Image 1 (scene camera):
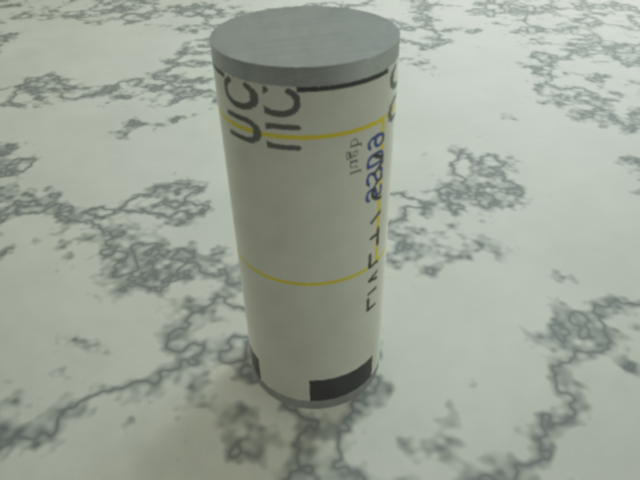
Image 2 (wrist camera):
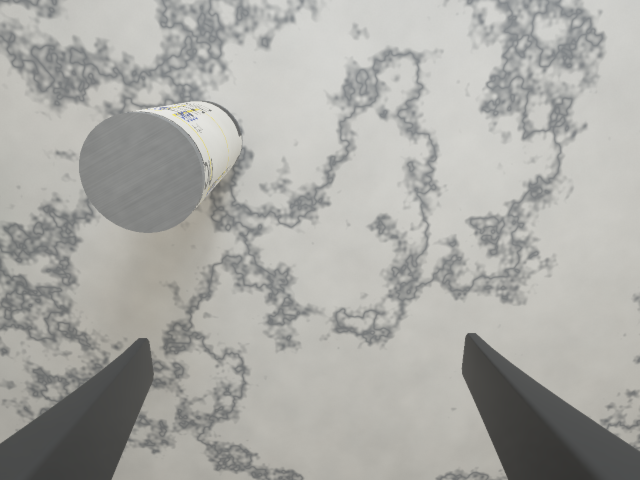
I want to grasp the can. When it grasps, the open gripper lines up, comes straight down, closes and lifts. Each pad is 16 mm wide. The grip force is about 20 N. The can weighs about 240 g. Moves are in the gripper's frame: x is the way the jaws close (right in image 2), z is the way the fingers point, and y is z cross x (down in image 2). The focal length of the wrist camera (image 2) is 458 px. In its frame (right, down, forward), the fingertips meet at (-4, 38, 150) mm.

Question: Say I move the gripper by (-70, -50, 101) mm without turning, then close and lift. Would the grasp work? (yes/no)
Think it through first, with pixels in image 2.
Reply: Open fingertips: (61, 157) and (268, 156)
Their height above the table: 103 mm
Way in: clear.
The fingers overlap it by 31 mm from their tips.
Width at the pads: 52 mm
Once gripped, the pads press on it head-on.
Weight: about 240 g
Center of mass: (181, 152), 3 mm horizontally from the middle of where it's gripped
The pads can hold that.
Answer: yes
